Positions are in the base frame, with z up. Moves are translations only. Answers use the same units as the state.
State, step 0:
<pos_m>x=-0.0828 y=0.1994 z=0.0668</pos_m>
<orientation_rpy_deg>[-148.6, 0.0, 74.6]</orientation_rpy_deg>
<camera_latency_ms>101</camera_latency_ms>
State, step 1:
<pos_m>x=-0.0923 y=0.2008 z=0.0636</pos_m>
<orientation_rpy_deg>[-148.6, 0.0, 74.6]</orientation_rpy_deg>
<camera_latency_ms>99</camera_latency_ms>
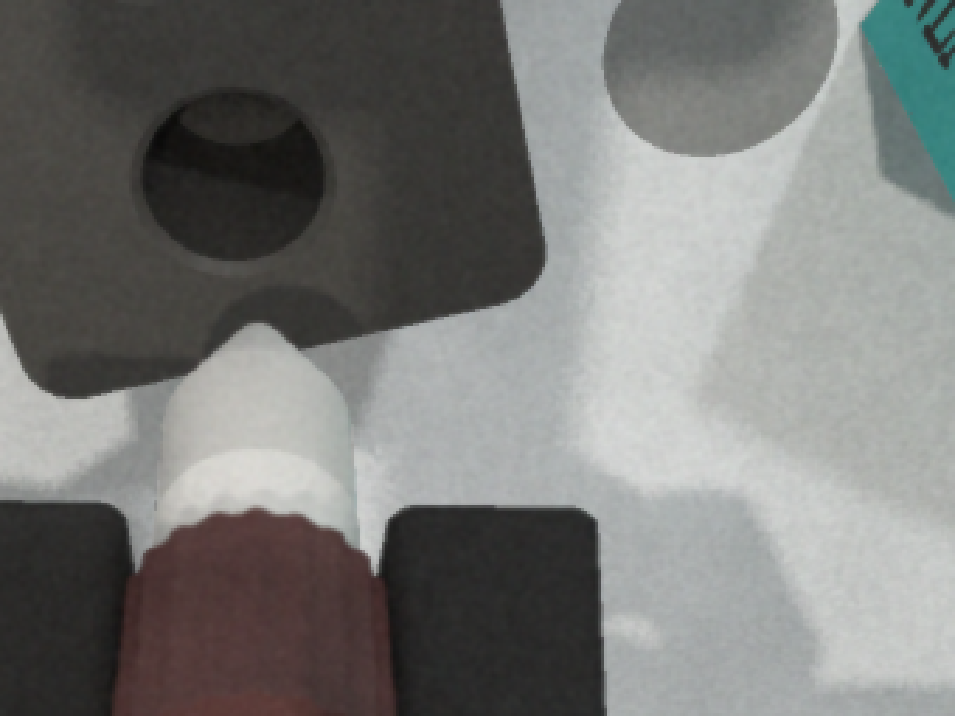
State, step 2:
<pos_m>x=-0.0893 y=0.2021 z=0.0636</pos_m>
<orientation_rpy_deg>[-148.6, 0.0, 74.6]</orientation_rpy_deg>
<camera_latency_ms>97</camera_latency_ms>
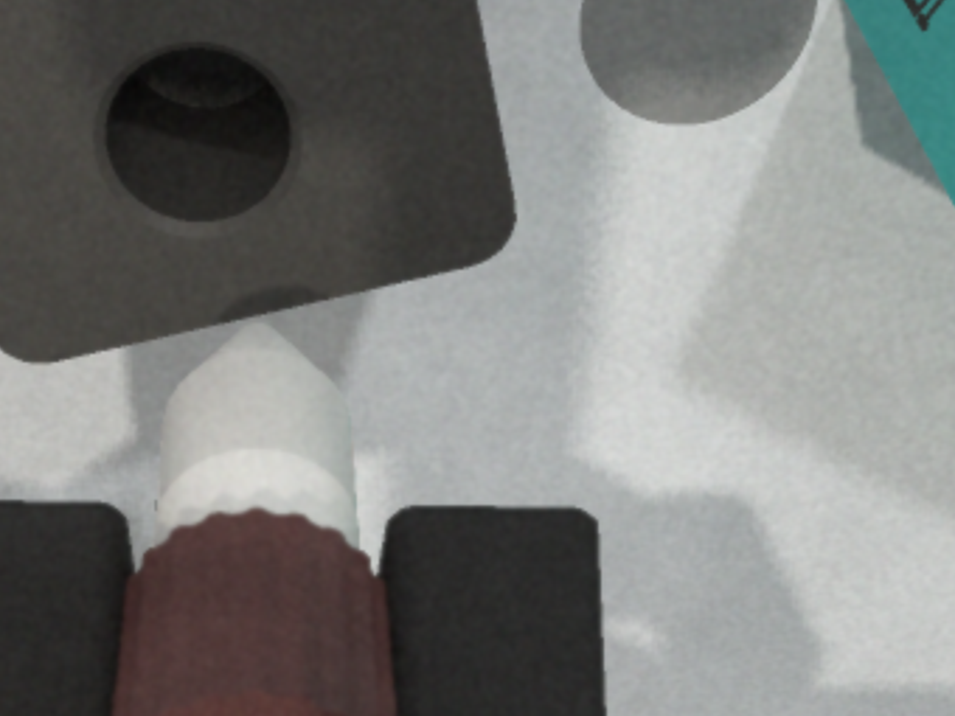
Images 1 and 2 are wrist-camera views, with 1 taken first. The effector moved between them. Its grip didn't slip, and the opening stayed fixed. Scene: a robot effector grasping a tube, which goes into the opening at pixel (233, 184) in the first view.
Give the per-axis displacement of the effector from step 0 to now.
x=-0.0065 y=0.0027 z=-0.0032
